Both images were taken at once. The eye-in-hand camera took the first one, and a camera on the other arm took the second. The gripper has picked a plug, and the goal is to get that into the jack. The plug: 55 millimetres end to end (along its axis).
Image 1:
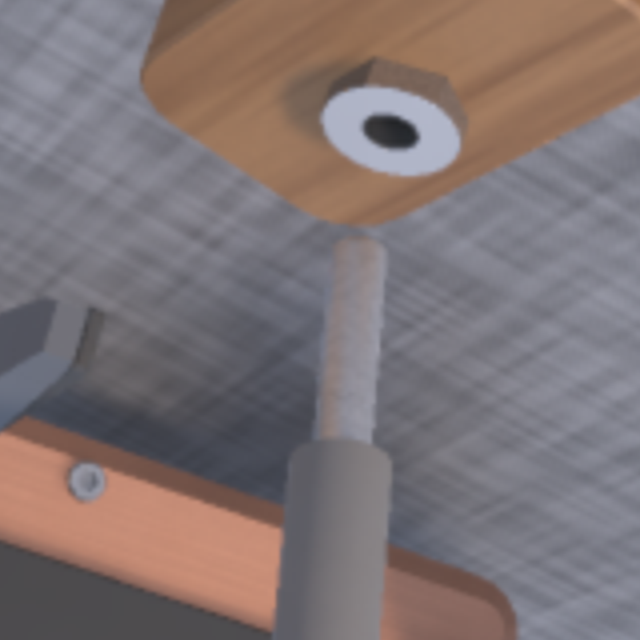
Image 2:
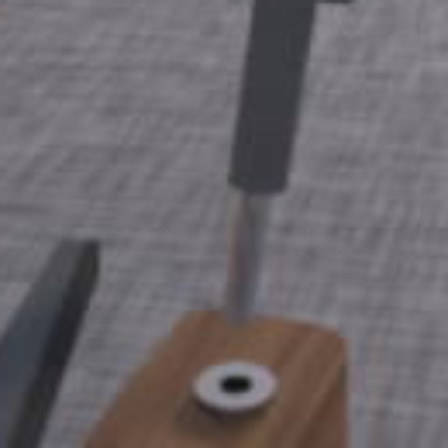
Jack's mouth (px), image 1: (390, 131)
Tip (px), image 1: (359, 247)
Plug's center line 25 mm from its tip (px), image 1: (332, 554)
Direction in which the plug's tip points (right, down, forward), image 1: [0.14, -0.91, 0.39]
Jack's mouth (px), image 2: (235, 384)
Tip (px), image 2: (236, 322)
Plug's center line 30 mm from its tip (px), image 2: (272, 84)
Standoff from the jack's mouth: 9.5 mm
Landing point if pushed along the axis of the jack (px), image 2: (239, 387)
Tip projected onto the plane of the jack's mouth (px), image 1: (393, 137)
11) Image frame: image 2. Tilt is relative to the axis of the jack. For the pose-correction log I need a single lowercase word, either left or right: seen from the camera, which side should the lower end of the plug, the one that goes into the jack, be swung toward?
right
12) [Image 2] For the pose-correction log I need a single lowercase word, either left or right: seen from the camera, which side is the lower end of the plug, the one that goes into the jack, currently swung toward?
left
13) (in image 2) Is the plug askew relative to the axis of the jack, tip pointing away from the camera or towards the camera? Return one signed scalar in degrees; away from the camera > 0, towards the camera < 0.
-6
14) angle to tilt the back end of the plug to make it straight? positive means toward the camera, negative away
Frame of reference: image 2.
+6°
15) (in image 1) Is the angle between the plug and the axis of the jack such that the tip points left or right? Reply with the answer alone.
Left
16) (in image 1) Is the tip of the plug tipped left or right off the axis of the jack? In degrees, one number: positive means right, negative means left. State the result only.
-10
